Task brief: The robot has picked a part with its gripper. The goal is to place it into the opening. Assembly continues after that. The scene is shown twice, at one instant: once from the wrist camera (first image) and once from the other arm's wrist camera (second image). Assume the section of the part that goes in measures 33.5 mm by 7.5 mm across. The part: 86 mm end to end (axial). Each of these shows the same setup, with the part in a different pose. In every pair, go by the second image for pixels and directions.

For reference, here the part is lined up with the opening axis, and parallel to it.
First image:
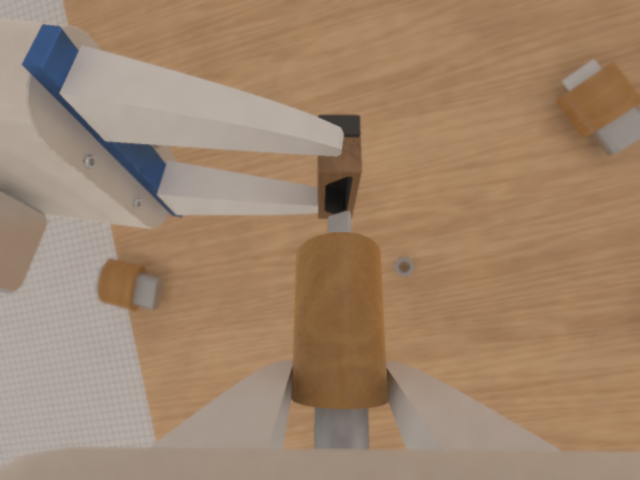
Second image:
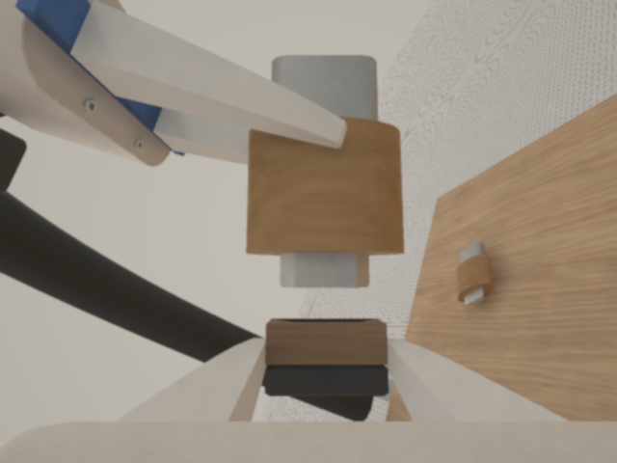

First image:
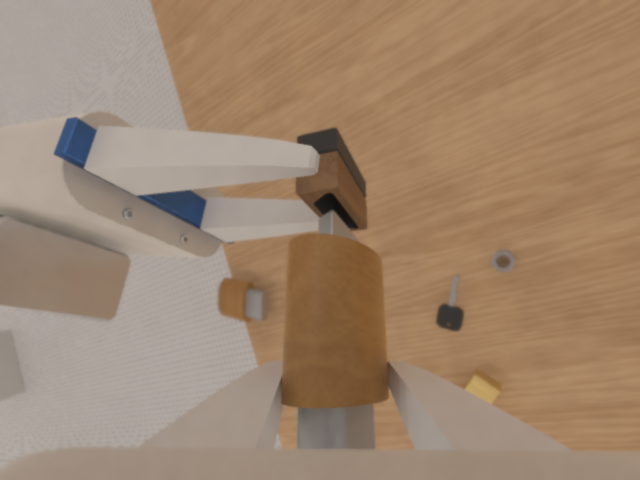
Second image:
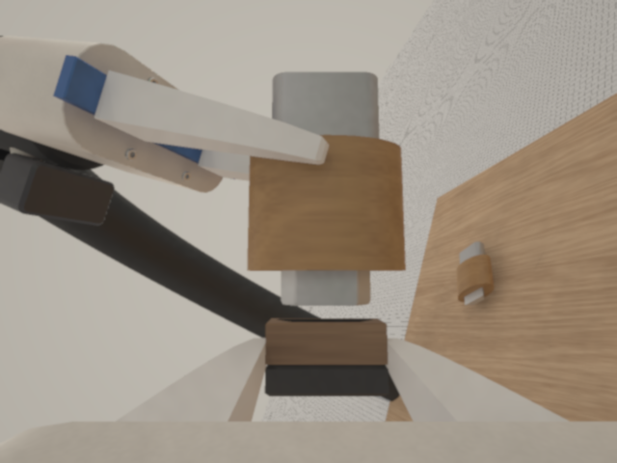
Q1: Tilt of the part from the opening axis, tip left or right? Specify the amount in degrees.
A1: 0 degrees
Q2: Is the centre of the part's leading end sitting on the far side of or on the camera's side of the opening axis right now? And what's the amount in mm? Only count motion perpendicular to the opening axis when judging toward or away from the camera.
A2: Far side, 0.7 mm
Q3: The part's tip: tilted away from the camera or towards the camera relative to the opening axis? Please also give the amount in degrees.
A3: 0 degrees
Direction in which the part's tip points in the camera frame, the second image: [0.00, 0.99, -0.13]

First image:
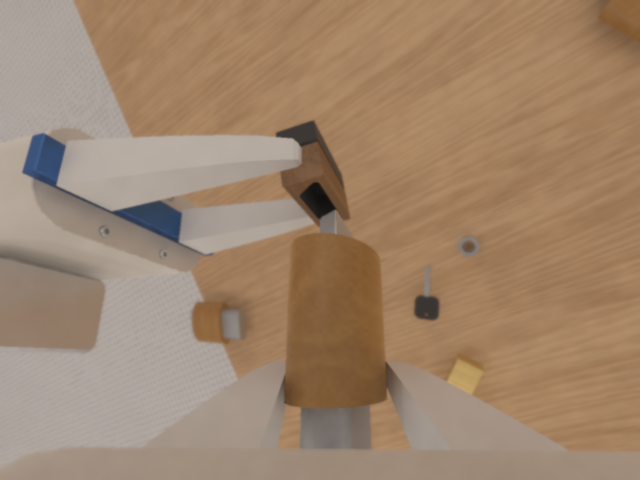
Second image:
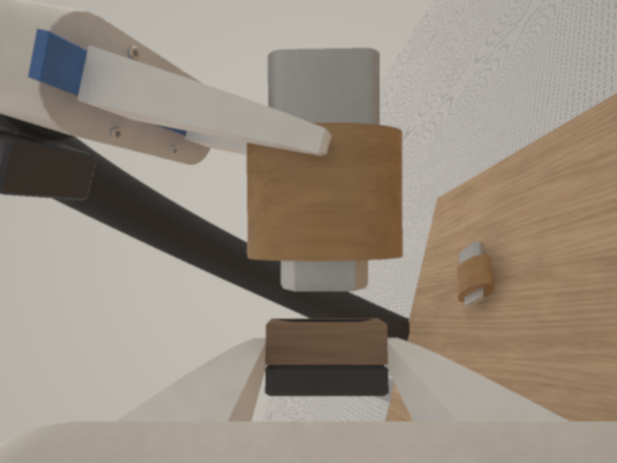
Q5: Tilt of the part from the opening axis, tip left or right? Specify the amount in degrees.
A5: 0 degrees
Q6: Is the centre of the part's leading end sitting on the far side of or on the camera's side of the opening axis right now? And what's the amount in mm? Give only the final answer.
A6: Far side, 5.0 mm
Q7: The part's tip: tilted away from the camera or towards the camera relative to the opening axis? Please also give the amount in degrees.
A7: Away, 9 degrees
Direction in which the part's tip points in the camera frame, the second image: [0.01, 1.00, 0.02]

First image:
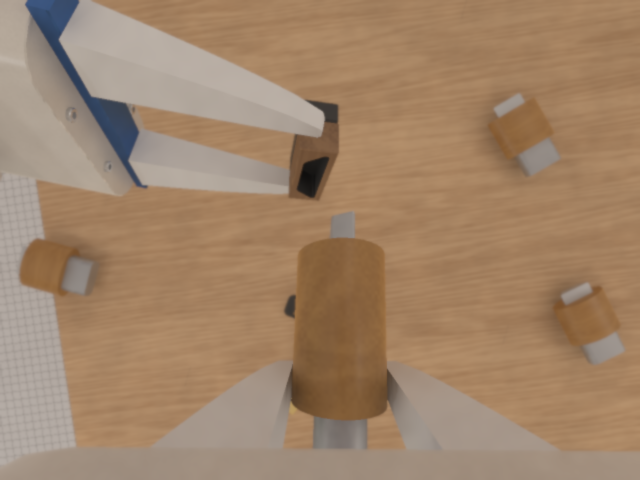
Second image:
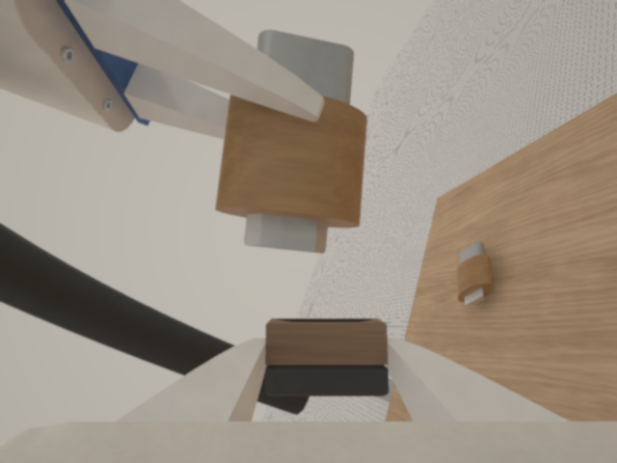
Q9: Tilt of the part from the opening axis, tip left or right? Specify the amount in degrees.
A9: Left, 5 degrees
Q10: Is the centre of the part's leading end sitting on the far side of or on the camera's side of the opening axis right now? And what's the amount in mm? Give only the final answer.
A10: Far side, 9.4 mm
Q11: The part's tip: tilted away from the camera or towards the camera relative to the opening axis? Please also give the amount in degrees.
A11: 0 degrees
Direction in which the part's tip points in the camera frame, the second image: [-0.09, 0.99, -0.13]
